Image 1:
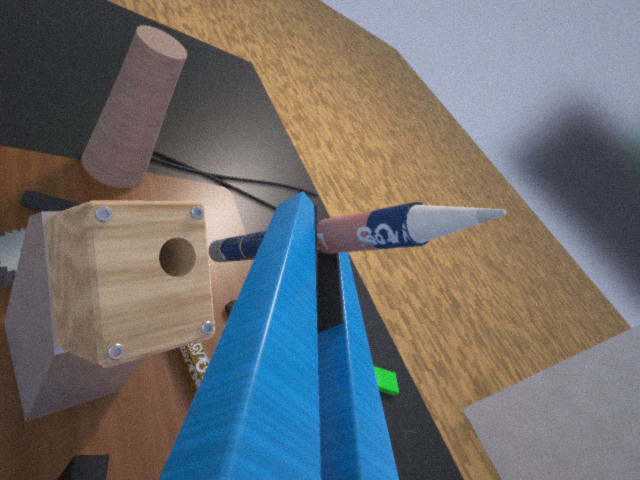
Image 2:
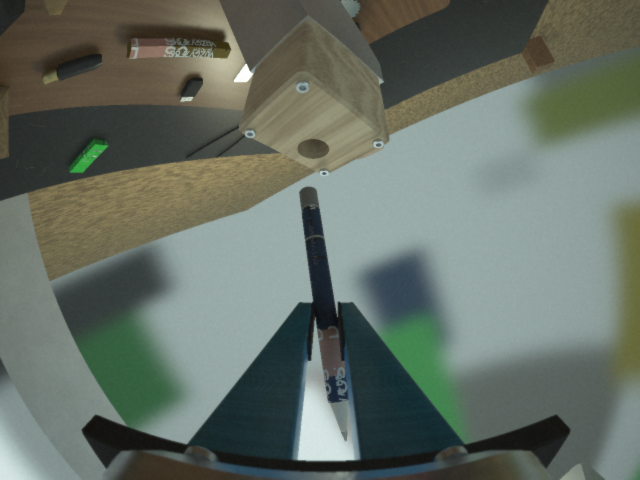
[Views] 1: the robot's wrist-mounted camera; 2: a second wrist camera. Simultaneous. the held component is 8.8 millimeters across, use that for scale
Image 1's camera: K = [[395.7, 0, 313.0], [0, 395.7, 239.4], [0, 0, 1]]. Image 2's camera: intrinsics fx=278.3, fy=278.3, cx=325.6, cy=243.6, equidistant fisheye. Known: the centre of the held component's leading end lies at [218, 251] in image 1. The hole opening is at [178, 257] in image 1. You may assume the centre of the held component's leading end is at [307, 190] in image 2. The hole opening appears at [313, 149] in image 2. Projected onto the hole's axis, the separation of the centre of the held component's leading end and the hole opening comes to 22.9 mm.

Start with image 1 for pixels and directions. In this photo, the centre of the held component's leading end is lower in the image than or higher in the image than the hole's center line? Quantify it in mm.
higher, 1.5 mm
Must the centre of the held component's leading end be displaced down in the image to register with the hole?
yes
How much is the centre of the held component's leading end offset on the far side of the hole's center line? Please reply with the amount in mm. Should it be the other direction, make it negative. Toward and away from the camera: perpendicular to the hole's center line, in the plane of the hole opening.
+4.5
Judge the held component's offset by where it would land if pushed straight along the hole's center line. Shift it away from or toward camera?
Toward
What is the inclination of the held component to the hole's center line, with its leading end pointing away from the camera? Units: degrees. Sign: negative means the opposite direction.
+10
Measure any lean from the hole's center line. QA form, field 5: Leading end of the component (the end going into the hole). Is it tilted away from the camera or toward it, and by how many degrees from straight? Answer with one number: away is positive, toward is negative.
10°
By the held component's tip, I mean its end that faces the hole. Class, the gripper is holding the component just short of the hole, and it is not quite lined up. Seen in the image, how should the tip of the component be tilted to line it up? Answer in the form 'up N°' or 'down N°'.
up 2°
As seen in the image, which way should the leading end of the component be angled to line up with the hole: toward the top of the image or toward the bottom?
top
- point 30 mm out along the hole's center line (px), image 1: [218, 255]
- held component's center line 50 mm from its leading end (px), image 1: [288, 241]
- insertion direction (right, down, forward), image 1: [-0.73, 0.06, 0.68]
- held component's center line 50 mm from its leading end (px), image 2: [321, 288]
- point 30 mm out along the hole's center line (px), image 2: [311, 199]
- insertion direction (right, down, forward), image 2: [0.00, -0.94, 0.33]
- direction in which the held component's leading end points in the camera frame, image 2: [-0.15, -0.90, 0.42]
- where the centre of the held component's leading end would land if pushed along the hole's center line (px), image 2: [309, 154]
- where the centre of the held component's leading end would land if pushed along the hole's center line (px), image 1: [187, 253]
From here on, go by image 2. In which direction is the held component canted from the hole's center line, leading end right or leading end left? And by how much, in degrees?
left, 8 deg
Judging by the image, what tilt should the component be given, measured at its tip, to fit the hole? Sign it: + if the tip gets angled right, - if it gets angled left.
8°
